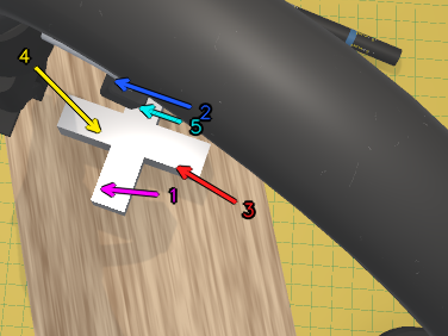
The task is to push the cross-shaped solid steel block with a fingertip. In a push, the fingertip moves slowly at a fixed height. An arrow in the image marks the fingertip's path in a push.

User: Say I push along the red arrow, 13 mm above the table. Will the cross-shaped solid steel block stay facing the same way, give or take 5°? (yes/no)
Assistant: yes
